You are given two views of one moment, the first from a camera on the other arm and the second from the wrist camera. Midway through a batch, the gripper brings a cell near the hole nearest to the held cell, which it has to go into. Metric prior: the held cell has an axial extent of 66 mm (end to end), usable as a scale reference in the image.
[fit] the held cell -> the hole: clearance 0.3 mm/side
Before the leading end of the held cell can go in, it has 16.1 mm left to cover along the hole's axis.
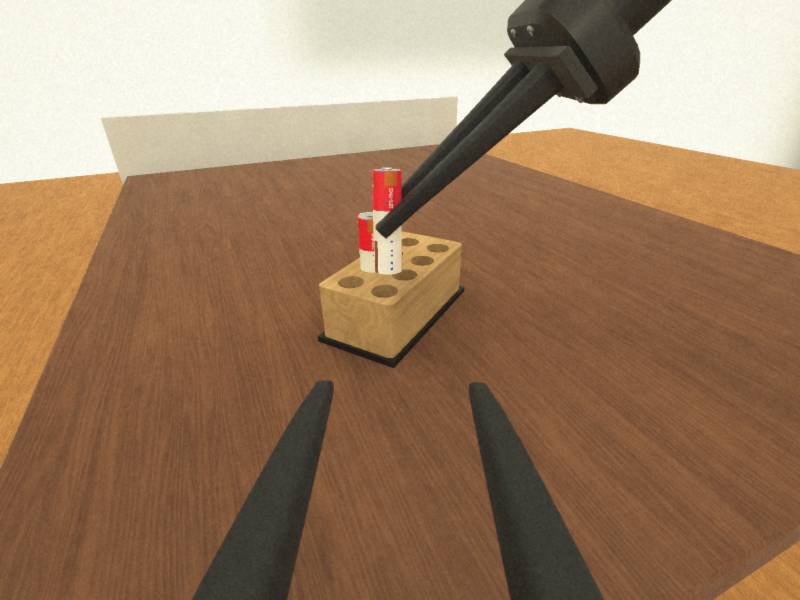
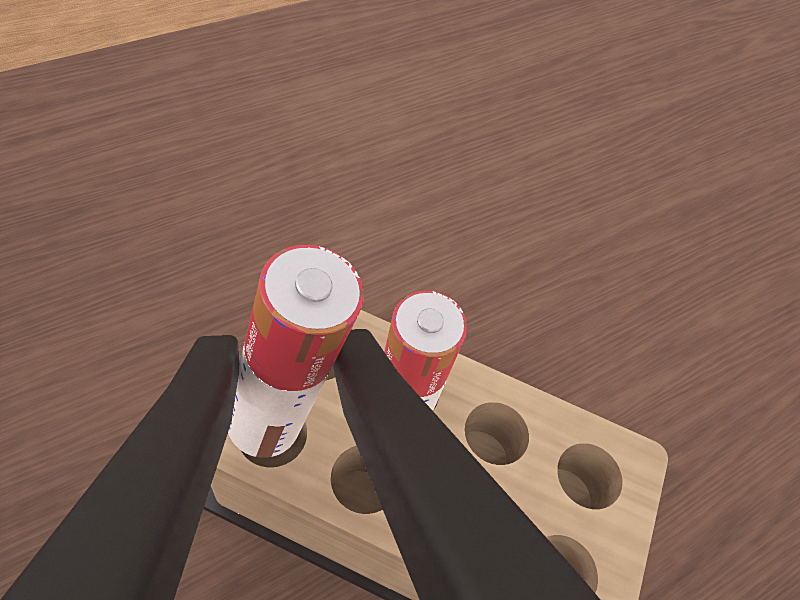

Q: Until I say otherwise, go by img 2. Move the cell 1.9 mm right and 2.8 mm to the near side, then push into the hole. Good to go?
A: No. That move goes the wrong way. Tilt the cell's rear end 10 degrees left, pivoting on its leading end. Move the cell 1.9 mm right and 2.8 mm to the far side. Then push it straight in.
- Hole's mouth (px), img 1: [384, 291]
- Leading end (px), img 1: [388, 271]
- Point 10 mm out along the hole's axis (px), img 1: [384, 278]
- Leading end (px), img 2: [263, 422]
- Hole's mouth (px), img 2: [272, 433]
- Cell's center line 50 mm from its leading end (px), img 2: [298, 328]
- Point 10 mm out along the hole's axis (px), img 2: [271, 420]
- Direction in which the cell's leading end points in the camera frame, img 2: [-0.30, 0.51, 0.81]
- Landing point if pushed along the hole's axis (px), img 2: [266, 444]
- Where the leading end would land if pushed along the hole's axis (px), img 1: [388, 292]

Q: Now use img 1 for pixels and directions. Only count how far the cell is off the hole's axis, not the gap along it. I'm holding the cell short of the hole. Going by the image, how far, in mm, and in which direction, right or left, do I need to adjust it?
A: 2.9 mm, left

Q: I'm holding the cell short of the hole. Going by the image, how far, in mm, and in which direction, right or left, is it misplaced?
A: 2.9 mm, right
